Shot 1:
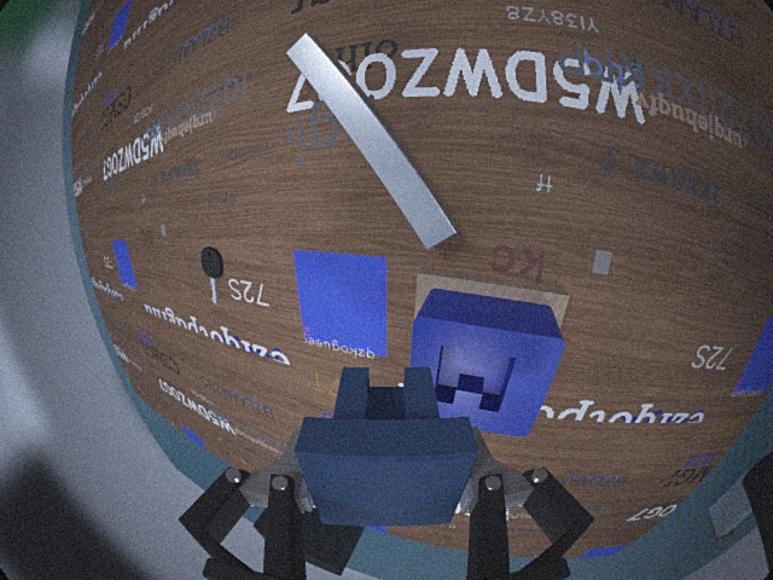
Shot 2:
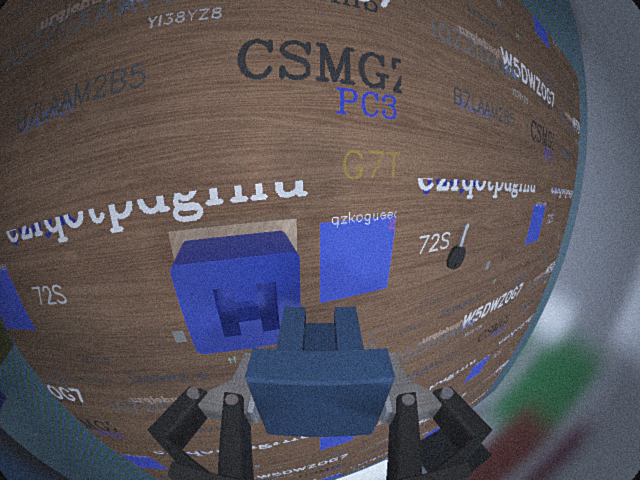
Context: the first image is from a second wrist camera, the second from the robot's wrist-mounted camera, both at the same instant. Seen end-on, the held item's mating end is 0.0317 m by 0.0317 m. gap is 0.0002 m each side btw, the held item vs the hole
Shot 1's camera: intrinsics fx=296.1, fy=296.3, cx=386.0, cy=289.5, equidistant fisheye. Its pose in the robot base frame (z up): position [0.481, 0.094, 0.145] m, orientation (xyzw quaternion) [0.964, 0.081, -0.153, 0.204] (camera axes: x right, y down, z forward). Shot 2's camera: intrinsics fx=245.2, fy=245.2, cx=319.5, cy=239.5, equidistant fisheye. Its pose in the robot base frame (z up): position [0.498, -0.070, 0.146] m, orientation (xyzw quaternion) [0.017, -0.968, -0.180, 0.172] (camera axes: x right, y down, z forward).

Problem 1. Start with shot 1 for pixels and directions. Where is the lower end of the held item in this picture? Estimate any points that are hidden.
(386, 398)
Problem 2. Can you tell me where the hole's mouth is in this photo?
(472, 381)
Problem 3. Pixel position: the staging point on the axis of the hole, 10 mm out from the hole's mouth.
(469, 396)
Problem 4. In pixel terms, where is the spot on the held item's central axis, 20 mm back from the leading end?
(386, 437)
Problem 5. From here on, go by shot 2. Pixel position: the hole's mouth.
(248, 311)
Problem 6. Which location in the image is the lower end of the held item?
(319, 332)
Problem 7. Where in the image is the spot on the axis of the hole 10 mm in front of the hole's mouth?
(250, 323)
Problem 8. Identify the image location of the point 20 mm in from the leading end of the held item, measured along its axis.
(319, 364)
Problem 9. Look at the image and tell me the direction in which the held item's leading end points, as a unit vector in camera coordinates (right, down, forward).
[0.00, -0.38, 0.92]
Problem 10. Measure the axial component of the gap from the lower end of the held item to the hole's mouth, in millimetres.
23.5 mm
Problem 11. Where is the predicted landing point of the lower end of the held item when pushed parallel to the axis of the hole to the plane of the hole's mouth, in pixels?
(306, 304)
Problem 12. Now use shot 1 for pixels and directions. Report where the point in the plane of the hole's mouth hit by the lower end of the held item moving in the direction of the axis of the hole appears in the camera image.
(403, 365)
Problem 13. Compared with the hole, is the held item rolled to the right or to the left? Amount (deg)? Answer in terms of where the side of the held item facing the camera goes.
left, 1 degree
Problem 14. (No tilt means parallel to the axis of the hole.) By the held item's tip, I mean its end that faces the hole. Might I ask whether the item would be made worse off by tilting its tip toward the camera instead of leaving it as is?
No
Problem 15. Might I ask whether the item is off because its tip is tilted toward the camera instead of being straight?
No
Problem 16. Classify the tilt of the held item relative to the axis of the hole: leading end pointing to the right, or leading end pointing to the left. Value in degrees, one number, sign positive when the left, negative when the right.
19
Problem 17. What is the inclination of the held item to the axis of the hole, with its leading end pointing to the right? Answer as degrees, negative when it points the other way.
-19
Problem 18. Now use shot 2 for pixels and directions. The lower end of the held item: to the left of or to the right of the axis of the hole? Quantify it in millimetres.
right, 30.9 mm
